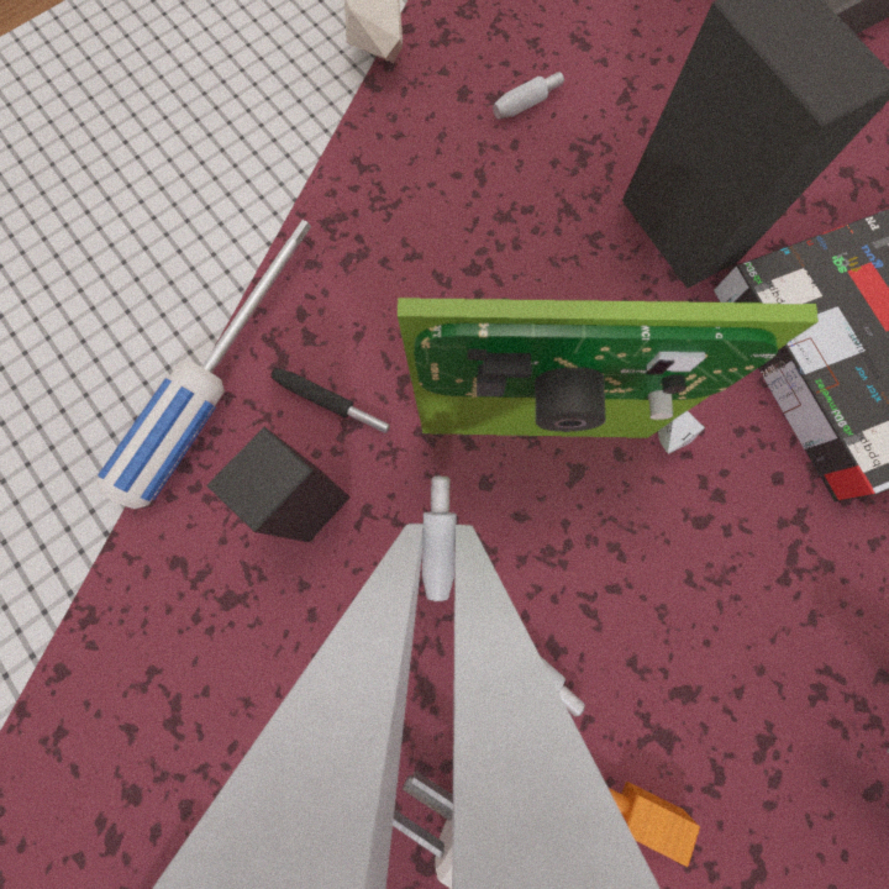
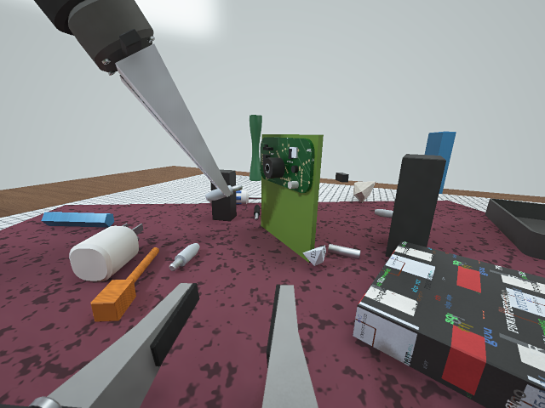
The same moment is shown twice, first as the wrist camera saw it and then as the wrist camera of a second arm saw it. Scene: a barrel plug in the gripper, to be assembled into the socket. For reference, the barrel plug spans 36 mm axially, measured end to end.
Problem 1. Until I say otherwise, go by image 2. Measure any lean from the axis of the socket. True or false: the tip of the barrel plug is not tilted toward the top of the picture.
False
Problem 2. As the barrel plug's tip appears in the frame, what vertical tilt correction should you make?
Tip tilted down
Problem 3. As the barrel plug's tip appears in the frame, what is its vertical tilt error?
Tip tilted up
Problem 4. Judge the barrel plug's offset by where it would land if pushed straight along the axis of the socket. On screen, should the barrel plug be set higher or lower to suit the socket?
higher
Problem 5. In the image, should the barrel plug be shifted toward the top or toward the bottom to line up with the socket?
Toward the top
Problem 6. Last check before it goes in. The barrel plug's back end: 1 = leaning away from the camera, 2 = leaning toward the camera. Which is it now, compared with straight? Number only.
1
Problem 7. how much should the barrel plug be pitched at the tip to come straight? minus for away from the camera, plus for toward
-2.7°
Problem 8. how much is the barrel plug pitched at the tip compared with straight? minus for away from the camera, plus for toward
+2.7°
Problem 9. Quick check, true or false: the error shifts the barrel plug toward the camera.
False
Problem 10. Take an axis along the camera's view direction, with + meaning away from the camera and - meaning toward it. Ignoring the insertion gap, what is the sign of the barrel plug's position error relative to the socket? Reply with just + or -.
+
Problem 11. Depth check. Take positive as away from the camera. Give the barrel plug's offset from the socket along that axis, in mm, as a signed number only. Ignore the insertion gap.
+37
